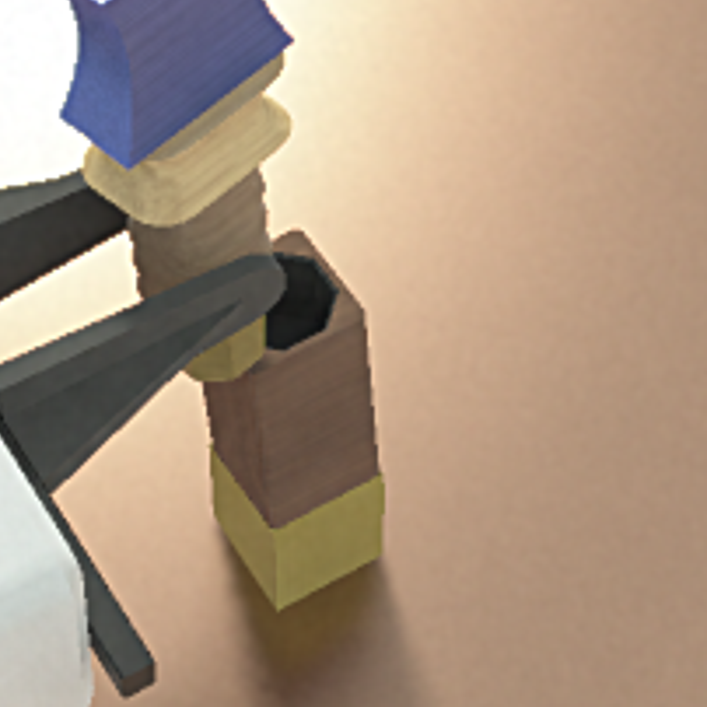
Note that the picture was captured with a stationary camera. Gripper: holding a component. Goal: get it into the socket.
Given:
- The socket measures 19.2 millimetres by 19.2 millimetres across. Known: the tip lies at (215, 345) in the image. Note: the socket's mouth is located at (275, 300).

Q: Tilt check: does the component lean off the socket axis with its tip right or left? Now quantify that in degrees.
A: Left, 0.6°

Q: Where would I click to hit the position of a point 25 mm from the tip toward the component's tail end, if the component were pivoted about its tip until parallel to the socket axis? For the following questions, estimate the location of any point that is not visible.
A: (199, 249)

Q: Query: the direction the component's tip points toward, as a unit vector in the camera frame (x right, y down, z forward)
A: [0.05, 0.51, 0.86]

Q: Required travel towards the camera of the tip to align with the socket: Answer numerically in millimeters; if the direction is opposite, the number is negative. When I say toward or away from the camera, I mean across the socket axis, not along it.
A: -10.4

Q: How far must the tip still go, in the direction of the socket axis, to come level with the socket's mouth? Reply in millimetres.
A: 3.5 mm

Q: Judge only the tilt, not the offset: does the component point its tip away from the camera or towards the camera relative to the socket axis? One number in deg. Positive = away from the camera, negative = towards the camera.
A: -1.9

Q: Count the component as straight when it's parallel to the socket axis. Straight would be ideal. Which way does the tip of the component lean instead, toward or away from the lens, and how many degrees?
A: Toward the lens, 1.9°

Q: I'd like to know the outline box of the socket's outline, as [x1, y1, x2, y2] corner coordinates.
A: [216, 254, 333, 347]

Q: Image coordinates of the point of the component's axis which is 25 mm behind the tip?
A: (200, 245)
